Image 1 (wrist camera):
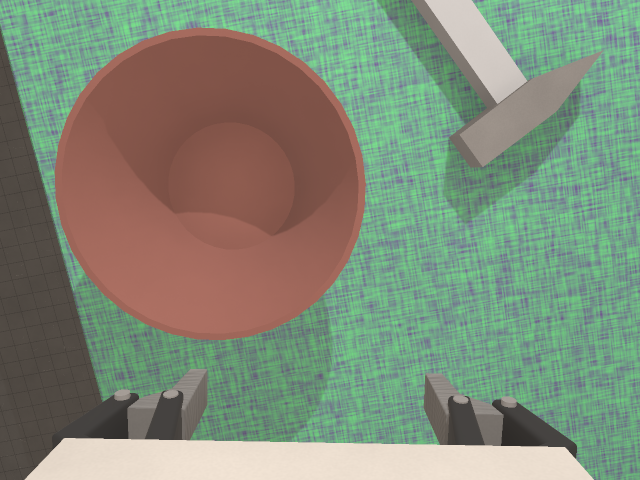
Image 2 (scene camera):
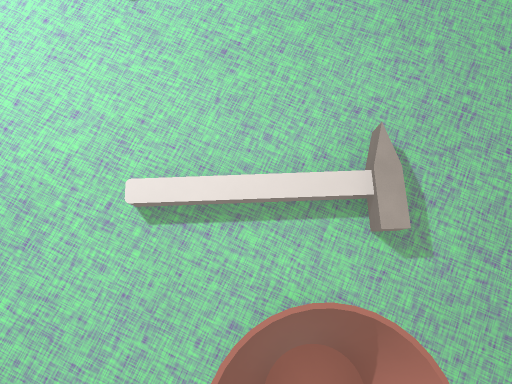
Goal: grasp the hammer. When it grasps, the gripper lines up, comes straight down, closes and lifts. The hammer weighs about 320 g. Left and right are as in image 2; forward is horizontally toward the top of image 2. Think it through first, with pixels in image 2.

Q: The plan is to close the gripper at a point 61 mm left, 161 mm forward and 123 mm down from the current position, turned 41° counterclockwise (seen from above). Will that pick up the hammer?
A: Open fingertips: (333, 141) and (345, 233)
Their height above the table: 7 mm
Way in: clear.
The fingers overlap it by 10 mm from their tips.
Width at the pads: 20 mm
Once gripped, the pads press on it head-on.
Weight: about 320 g
Center of mass: (366, 187), 22 mm horizontally from the middle of where it's gripped
The pads can hold that.
Answer: Yes.
